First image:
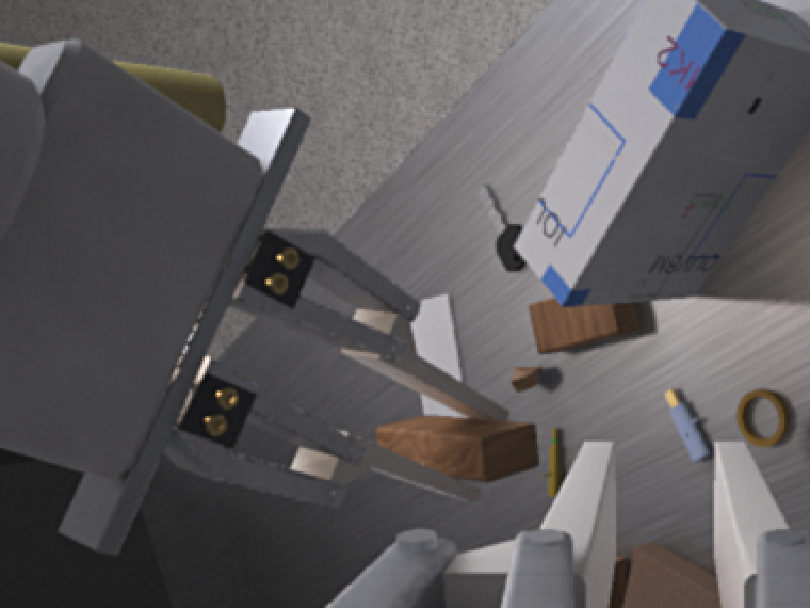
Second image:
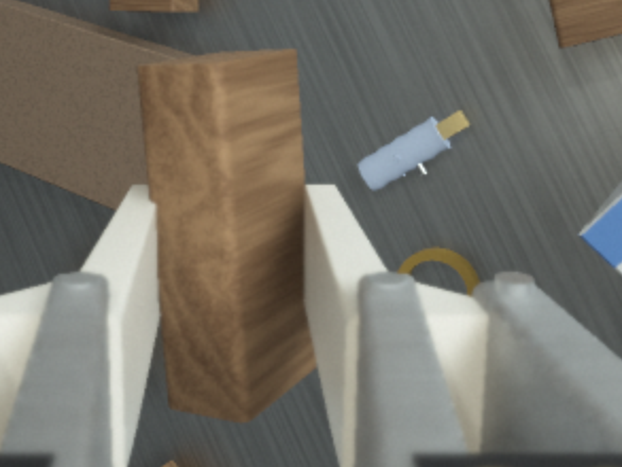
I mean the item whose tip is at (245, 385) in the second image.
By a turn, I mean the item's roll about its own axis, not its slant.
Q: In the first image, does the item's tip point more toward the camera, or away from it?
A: Toward
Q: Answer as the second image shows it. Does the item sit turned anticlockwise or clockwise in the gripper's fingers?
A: Clockwise
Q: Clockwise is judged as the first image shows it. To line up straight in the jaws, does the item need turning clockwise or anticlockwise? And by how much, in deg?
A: 31° clockwise
